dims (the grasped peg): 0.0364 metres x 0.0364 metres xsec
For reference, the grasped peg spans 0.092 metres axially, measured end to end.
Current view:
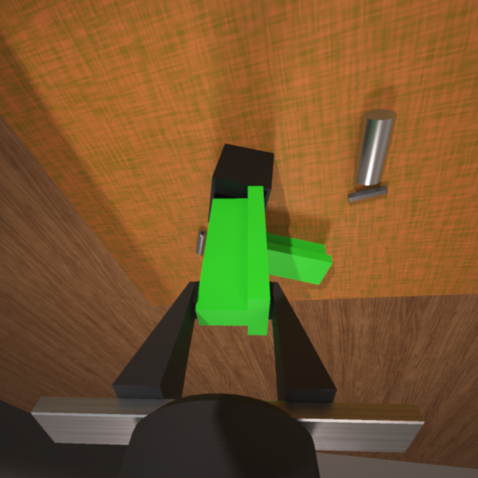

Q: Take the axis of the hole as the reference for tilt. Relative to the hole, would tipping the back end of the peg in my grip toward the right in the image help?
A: No
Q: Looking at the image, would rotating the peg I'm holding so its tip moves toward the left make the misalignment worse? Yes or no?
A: Yes
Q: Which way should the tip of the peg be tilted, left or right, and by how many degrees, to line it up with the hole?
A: Right, 6 degrees
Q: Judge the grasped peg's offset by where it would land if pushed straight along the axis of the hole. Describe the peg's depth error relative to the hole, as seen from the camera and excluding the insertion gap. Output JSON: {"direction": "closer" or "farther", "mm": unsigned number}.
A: {"direction": "closer", "mm": 4.5}
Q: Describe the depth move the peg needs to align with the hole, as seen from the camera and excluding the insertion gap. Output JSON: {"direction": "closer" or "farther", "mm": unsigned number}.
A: {"direction": "farther", "mm": 4.5}
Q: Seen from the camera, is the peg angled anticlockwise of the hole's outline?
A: Yes
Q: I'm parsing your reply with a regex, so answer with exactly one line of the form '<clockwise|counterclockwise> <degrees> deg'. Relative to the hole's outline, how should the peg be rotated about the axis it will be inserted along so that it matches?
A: clockwise 10 deg
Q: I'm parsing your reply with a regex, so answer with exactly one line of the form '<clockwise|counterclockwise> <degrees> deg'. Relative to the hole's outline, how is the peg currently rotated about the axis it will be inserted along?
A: counterclockwise 10 deg
